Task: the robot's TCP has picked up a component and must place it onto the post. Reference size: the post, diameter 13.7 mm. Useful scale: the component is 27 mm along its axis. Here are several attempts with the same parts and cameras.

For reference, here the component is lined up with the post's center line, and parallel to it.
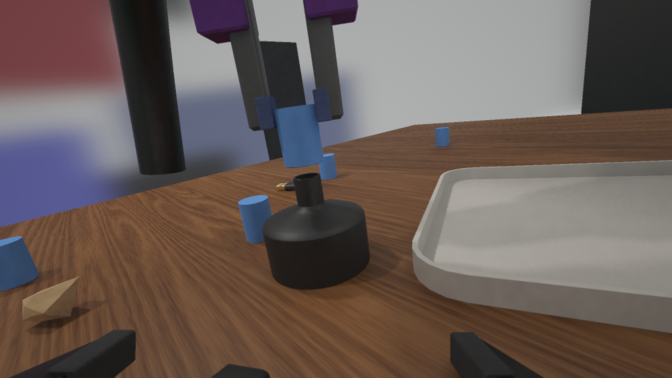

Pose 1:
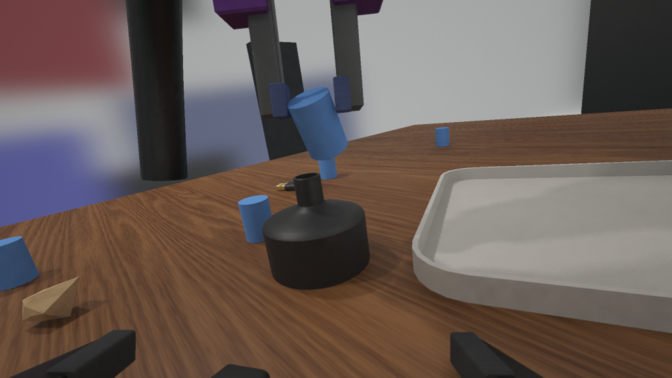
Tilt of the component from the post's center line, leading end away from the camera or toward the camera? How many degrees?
away, 20°

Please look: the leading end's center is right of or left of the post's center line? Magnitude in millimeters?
right, 12.9 mm
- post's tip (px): (306, 175)
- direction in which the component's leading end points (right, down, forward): [0.33, 0.75, 0.58]
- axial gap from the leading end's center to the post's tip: 11.6 mm

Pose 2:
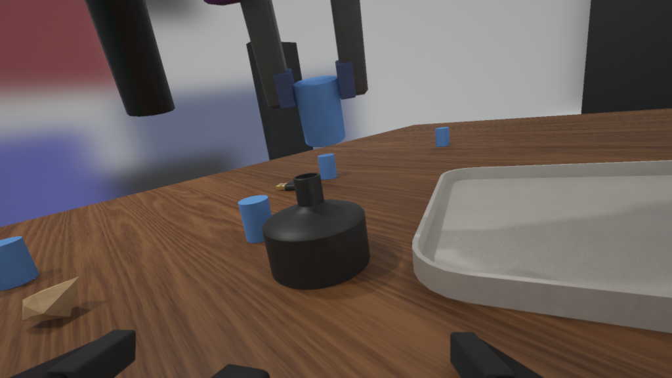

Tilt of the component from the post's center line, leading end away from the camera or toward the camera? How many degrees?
away, 15°

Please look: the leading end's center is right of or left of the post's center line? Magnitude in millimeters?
right, 12.0 mm
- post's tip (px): (306, 175)
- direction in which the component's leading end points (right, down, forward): [0.15, 0.85, 0.51]
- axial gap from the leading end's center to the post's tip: 16.5 mm

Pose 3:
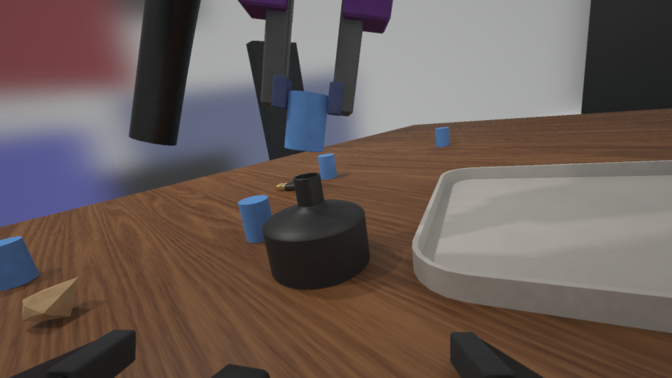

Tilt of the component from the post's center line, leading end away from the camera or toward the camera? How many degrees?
toward, 2°

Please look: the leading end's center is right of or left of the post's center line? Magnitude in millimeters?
right, 0.9 mm
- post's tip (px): (306, 175)
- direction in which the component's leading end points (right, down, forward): [-0.11, 0.97, 0.20]
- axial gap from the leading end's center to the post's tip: 12.3 mm

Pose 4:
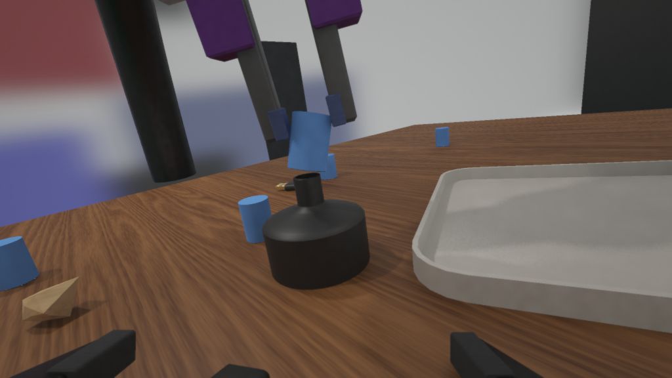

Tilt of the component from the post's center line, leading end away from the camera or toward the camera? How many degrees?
toward, 6°

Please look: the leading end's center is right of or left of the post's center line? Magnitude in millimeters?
right, 0.8 mm
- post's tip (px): (306, 175)
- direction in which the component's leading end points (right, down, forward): [-0.11, 0.98, 0.14]
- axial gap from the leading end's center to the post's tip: 2.8 mm

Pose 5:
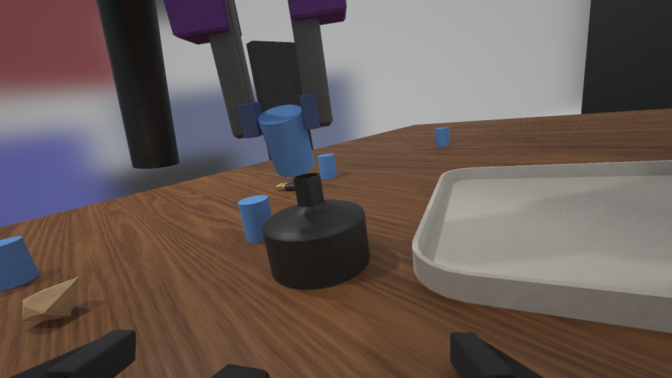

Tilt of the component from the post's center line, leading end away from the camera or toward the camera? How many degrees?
away, 21°

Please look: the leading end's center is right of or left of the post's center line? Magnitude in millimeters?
left, 4.6 mm
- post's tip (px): (306, 175)
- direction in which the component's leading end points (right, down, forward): [0.16, 0.78, 0.61]
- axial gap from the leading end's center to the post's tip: 6.0 mm

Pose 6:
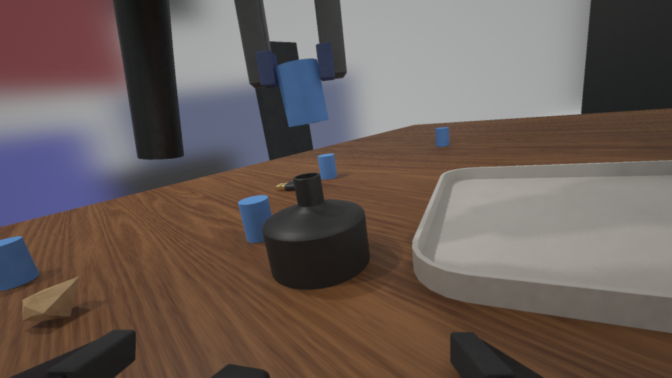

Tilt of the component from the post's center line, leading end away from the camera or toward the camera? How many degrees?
toward, 1°

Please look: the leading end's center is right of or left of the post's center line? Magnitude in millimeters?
right, 5.3 mm
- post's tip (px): (306, 175)
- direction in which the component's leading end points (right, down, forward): [0.19, 0.95, 0.26]
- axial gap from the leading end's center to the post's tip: 24.8 mm
